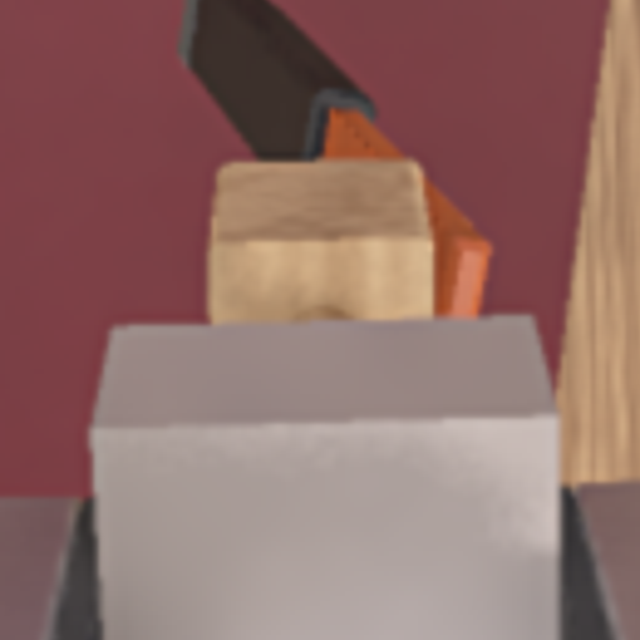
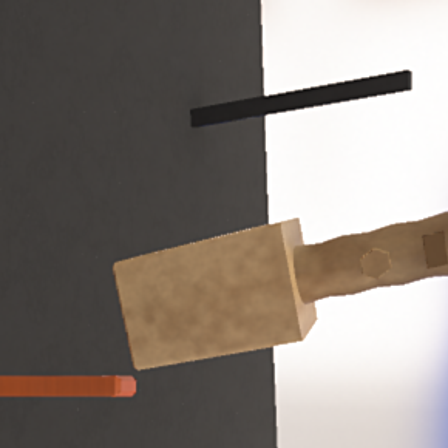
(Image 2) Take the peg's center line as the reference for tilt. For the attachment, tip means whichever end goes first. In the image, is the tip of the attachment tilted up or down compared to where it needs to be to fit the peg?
down
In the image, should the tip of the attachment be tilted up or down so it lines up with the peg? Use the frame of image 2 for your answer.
up
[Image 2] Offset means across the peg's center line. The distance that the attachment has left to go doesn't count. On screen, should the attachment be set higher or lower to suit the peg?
lower
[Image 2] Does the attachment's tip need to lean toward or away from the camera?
It needs to lean toward the camera.
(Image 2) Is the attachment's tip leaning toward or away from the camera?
It's leaning away from the camera.
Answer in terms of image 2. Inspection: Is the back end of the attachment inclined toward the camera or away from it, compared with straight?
The back end is inclined 3.4° toward the camera.
